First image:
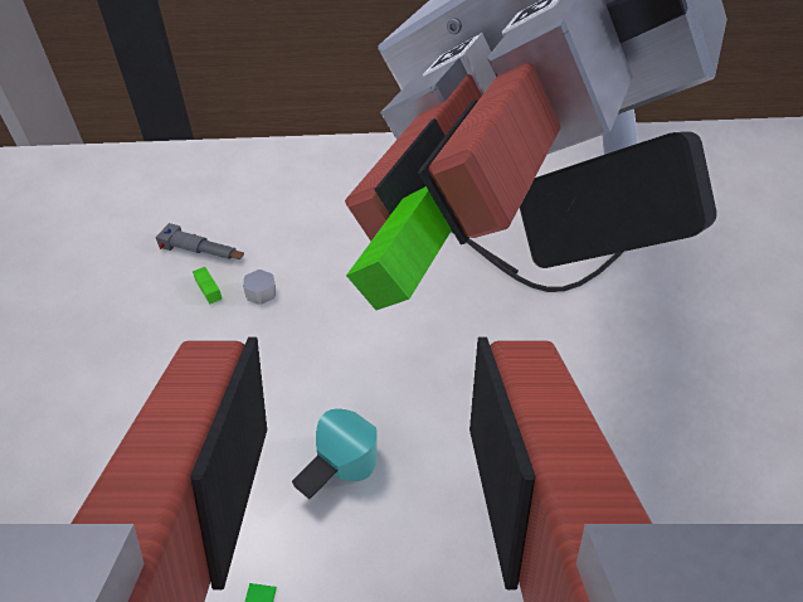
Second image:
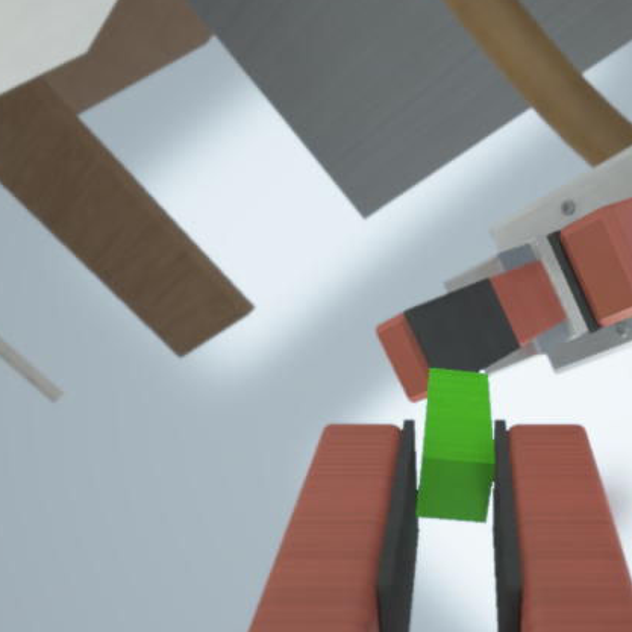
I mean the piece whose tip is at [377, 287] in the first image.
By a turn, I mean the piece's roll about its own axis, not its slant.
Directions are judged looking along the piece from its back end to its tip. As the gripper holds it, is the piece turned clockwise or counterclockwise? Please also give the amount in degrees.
clockwise, 6°
